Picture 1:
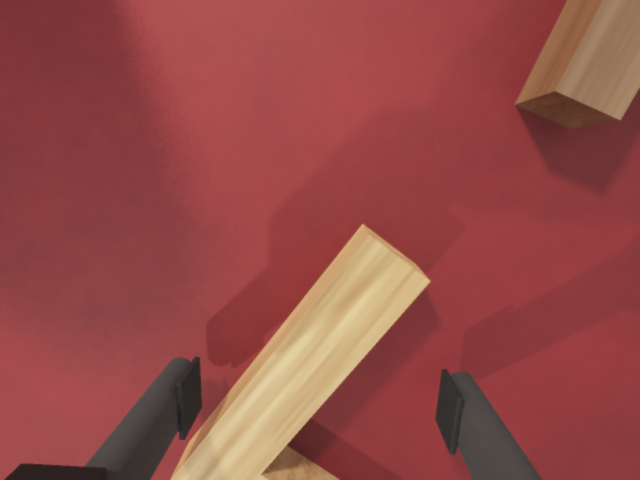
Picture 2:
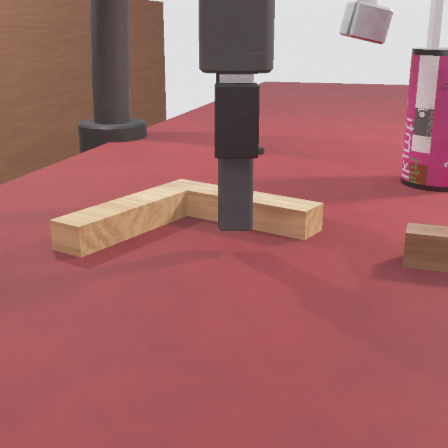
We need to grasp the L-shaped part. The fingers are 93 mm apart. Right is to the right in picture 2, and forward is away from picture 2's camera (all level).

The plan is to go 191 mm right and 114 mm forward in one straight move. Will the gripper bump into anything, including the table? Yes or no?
Yes
